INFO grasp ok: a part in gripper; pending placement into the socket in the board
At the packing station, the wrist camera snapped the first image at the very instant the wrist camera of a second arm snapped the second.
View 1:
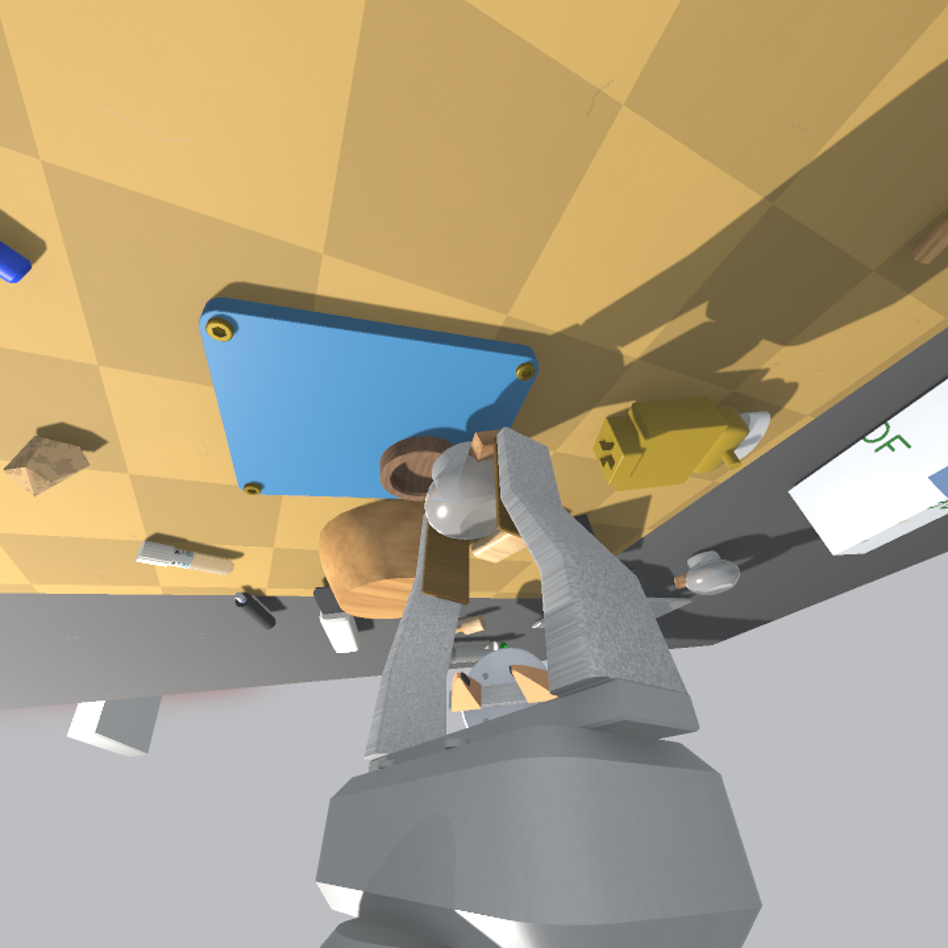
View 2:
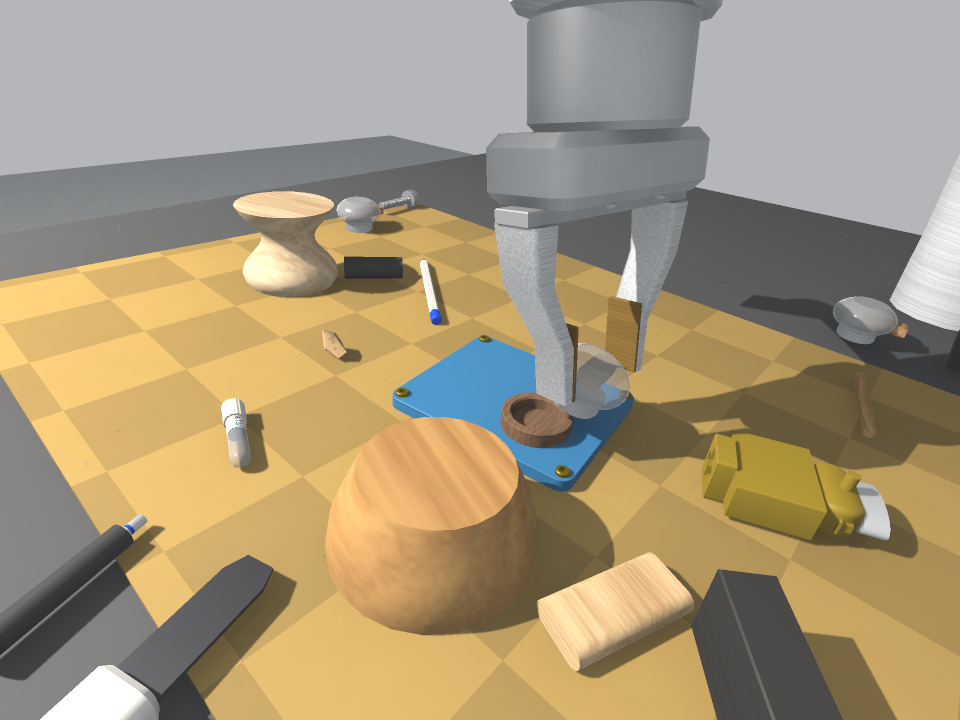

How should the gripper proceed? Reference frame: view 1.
Swing the part's back end 14.7 degrees left and 2.5 degrees away from the camera, pivoting on its leading end. Shift the part 16 mm left and 11 mm away from the camera. Then guide it straight in.
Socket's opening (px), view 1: x=423, y=478
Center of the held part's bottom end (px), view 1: x=460, y=463
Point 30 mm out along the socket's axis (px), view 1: x=429, y=542
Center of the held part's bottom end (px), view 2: x=573, y=402
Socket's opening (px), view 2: x=537, y=412
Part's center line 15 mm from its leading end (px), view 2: x=586, y=379
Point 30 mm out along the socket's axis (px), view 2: x=546, y=360
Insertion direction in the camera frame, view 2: [-0.09, 0.85, 0.51]
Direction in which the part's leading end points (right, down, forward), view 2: [-0.34, 0.79, 0.51]
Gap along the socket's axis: 3 mm
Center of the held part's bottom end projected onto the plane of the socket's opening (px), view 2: x=572, y=407
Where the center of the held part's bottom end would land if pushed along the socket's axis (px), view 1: x=459, y=457
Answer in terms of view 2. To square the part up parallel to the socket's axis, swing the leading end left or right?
Right
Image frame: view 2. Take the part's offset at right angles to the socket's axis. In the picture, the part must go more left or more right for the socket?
More left
